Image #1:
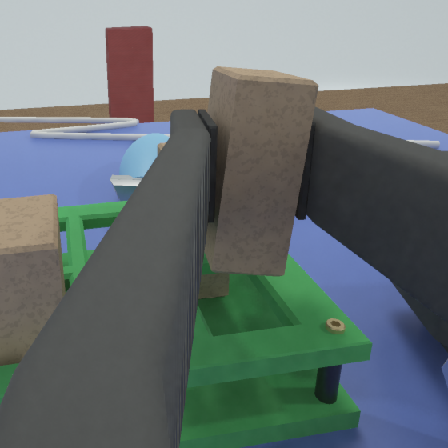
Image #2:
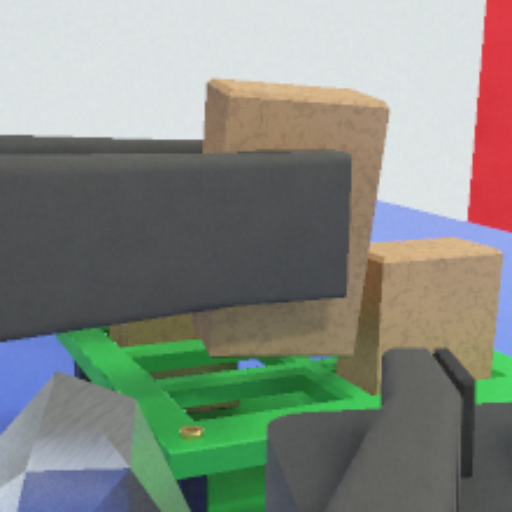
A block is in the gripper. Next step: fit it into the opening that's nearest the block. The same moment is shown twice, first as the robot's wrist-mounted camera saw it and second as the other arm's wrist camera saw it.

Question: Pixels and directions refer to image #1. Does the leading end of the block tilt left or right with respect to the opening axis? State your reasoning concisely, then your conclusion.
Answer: Leading end at [233, 249]
30 mm back along its center line: [250, 136]
If it were straight, that would be at [238, 138]
The difference has a component of 11.5 px right
At about 4.3 px/mm, that's 11.5 / 4.3 = 2.7 mm
Its top leans asin(2.7 / 30) = 5° that way, so its leading end points left
Answer: Left
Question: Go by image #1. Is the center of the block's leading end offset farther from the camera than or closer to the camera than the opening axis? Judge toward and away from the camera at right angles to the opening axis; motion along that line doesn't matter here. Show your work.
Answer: Image #1: leading end at [233, 249], opening at [230, 289]
Image #2: leading end at [270, 342], opening at [254, 391]
Let g be the gap along the axis, d the offset away from image #1's camera, and s the offset to the right in image #1
s ≈ 0.2 mm
In image #1 it looks 9.9 mm out along the axis: 0.83 g + 0.56 d = 9.9
In image #2 it looks 3.0 mm across the axis (right is positive): 1.0 d + 0.01 s = 3.0
Solving: g = 9.9 mm, d = 3.0 mm
Answer: Farther
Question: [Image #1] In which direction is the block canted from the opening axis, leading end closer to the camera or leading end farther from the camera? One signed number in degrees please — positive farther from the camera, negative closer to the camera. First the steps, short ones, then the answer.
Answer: Leading end at [233, 249]
30 mm back along its center line: [250, 136]
If it were straight, that would be at [238, 138]
The difference has a component of 3.2 px farther from the camera
At about 1.18 px/mm, that's 3.2 / 1.18 = 2.7 mm
Its top leans asin(2.7 / 30) = 5° that way, so its leading end points closer to the camera
Answer: -5
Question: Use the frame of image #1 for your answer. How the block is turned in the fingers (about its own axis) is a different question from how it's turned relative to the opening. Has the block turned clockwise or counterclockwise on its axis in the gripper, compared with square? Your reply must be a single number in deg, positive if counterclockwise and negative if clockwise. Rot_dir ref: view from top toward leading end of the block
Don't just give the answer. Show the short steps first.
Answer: Across its leading end, its midline runs from [204, 247] to [262, 251]
Square in the fingers, that would run from [204, 247] to [262, 251]
So it's rolled about 0°
Answer: 0
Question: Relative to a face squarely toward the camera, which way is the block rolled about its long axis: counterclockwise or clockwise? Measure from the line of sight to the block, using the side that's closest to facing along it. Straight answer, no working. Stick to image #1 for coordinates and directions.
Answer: Counterclockwise
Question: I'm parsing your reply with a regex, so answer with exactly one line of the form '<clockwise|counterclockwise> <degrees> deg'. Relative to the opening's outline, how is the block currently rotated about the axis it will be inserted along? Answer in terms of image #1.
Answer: clockwise 8 deg
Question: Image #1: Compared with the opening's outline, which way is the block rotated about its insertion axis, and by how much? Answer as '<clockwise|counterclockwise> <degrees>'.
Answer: clockwise 8
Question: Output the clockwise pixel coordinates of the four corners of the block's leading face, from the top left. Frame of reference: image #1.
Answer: [197, 227], [249, 231], [278, 276], [214, 272]
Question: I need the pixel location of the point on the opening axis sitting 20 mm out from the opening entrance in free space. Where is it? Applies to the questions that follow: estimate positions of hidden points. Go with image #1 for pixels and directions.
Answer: [234, 219]
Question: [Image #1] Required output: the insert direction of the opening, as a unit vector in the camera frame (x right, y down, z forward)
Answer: [0.03, 0.94, 0.33]
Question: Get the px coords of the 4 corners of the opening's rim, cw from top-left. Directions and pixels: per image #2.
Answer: [165, 386], [302, 368], [346, 397], [198, 418]
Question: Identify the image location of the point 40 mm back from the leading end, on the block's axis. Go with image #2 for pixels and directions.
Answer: [293, 122]
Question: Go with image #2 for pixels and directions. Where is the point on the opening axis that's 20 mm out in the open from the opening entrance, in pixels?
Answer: [254, 289]
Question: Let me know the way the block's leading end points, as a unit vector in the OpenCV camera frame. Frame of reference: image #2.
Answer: [-0.10, 0.88, 0.46]
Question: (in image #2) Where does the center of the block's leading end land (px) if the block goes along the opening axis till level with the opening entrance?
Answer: [270, 392]
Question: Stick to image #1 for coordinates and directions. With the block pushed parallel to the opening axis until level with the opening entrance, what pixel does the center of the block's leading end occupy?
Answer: [232, 282]
